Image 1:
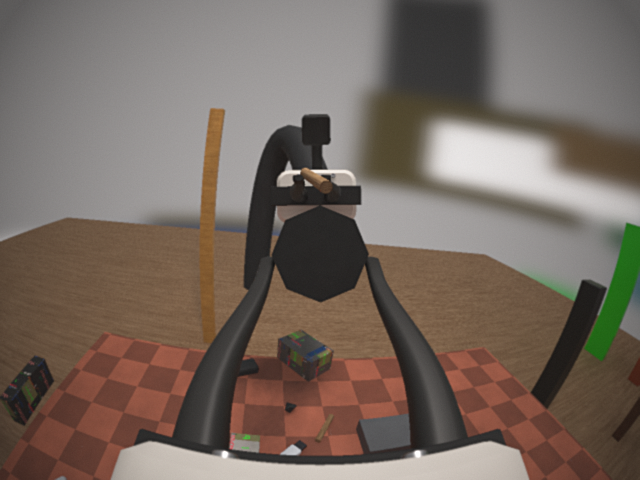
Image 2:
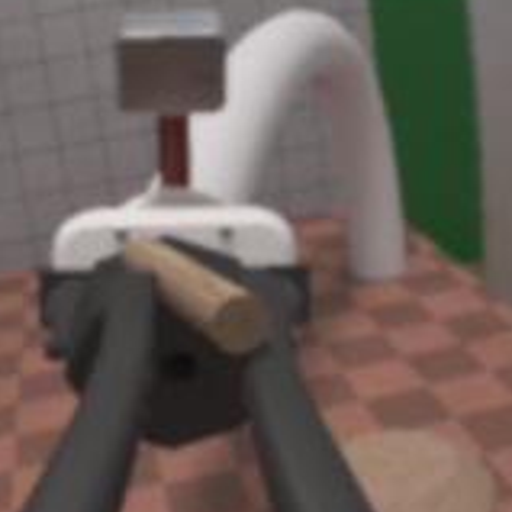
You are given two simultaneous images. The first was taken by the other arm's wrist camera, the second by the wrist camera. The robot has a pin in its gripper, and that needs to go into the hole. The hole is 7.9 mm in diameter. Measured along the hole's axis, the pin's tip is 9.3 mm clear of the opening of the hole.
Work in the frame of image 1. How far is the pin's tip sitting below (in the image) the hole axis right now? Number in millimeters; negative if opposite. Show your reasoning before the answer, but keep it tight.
Tip at (326, 186), hole at (315, 245)
Gap along the axis ≈ 9.3 mm
Pushed straight in, it lands at (326, 184)
Its miss has a component of 61.8 px up in the image
Scale that way ≈ 1.91 px/mm
Offset = 61.8 / 1.91 = 32.4 mm
Answer: -32.4

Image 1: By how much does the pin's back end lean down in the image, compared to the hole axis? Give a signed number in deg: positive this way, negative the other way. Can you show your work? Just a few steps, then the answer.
Tip at (326, 186)
30 mm back along its center line: (311, 177)
If it were straight, that would be at (324, 194)
The difference has a component of 15.7 px up in the image
At about 1.48 px/mm, that's 15.7 / 1.48 = 10.6 mm
Its back end leans asin(10.6 / 30) = 21° that way, so its tip points down in the image
Answer: -21

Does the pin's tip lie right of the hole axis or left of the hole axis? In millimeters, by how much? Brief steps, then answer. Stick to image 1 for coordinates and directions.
Tip at (326, 186), hole at (315, 245)
Gap along the axis ≈ 9.3 mm
Pushed straight in, it lands at (326, 184)
Its miss has a component of 11.5 px right
Scale that way ≈ 1.92 px/mm
Offset = 11.5 / 1.92 = 6.0 mm
Answer: Right, 6.0 mm

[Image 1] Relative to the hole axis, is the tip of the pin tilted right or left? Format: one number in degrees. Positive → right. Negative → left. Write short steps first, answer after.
Tip at (326, 186)
30 mm back along its center line: (311, 177)
If it were straight, that would be at (324, 194)
The difference has a component of 12.6 px left
At about 1.51 px/mm, that's 12.6 / 1.51 = 8.3 mm
Its back end leans asin(8.3 / 30) = 16° that way, so its tip points right
Answer: +16
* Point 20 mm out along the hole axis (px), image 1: (315, 243)
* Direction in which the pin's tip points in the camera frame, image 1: [0.29, 0.38, -0.88]
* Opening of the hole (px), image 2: (180, 367)
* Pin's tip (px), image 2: (143, 257)
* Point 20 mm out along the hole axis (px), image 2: (182, 434)
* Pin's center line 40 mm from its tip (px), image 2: (218, 308)
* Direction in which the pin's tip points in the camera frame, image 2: [-0.28, -0.13, 0.95]
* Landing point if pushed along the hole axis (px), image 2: (144, 230)

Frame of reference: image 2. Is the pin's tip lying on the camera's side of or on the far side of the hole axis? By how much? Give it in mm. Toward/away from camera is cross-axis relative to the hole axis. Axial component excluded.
Camera's side, 32.1 mm

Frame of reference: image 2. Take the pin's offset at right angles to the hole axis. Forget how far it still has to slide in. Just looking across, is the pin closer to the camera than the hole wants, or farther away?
closer

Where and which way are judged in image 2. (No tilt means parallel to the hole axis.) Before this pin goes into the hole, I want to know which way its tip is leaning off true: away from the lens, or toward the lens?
Away from the lens

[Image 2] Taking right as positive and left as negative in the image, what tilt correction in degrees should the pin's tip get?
16°

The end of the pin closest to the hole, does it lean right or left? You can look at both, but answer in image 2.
It leans left.
